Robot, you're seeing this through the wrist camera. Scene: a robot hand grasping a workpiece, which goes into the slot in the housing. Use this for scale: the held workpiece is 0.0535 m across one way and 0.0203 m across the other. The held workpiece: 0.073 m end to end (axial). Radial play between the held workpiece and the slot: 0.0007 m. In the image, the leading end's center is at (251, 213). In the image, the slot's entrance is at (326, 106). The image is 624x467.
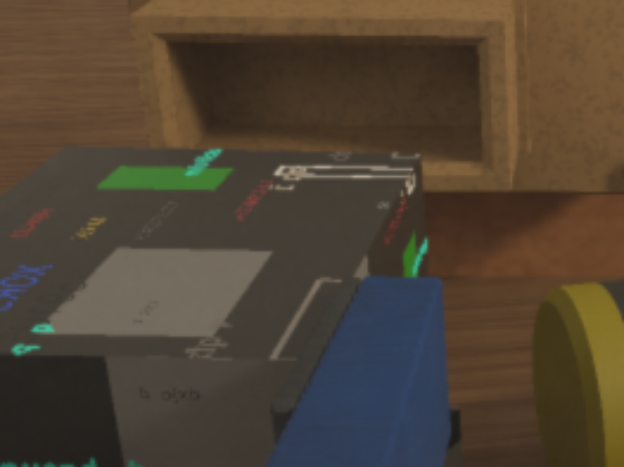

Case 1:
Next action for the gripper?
Swing the workpiece's tail end 3° to the right, pivoting on its leading end. Shift the workpiece 4.4 mm to the right and 5.0 mm toward the top of the picture. Then guide it straight in.
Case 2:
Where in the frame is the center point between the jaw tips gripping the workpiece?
(126, 353)
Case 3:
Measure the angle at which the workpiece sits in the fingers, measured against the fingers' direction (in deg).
0°
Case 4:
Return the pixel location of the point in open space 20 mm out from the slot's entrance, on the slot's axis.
(305, 137)
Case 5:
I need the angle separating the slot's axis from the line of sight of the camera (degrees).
18°
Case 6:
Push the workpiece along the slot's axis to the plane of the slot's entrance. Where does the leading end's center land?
(305, 133)
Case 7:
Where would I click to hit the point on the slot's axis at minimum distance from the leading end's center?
(276, 181)
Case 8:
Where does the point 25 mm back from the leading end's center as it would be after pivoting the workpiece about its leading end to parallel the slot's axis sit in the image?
(211, 272)
